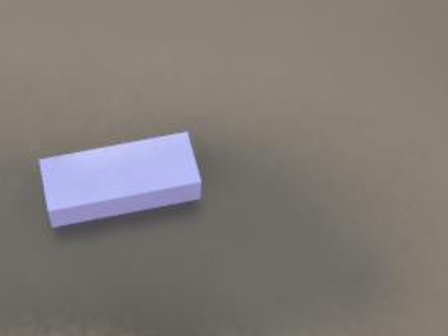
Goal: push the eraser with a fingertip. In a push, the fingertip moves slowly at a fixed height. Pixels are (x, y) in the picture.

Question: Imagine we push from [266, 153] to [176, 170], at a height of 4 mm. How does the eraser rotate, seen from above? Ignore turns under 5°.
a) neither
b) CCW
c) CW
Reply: a
